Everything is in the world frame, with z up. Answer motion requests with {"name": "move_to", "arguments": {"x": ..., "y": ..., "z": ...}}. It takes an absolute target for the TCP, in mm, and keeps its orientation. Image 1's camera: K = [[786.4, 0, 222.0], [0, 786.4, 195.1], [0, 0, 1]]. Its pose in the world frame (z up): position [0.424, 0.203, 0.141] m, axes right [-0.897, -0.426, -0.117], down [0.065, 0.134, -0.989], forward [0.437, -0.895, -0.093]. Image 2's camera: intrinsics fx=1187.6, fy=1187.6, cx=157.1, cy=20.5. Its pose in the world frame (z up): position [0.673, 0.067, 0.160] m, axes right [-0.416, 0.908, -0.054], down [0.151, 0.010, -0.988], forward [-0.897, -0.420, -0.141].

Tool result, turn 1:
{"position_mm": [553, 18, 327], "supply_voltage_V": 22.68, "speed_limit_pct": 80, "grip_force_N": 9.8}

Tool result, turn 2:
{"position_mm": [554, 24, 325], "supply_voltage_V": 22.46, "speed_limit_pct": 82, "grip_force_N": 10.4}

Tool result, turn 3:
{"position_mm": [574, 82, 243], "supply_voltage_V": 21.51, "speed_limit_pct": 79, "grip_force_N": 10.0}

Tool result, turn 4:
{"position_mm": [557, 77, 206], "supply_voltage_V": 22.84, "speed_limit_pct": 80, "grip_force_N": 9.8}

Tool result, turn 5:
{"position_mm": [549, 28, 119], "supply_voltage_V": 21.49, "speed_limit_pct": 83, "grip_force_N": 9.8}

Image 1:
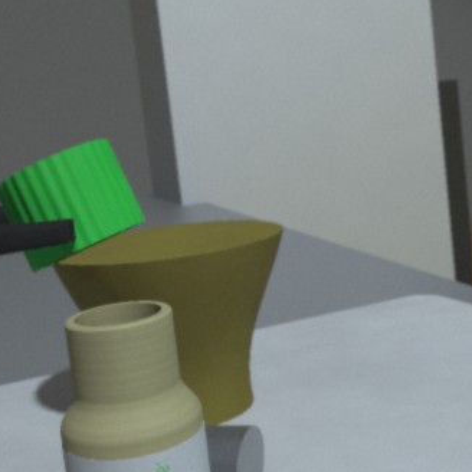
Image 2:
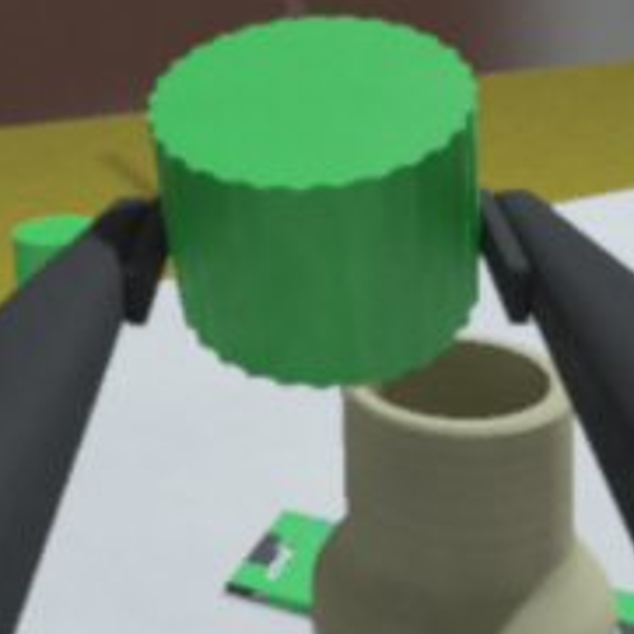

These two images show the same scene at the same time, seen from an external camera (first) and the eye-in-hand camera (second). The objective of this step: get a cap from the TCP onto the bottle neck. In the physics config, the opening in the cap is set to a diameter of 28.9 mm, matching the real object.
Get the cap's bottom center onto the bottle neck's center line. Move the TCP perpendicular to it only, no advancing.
{"name": "move_to", "arguments": {"x": 535, "y": 39, "z": 119}}

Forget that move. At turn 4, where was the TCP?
[557, 77, 206]

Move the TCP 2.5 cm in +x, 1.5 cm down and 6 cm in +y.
{"name": "move_to", "arguments": {"x": 574, "y": 88, "z": 104}}
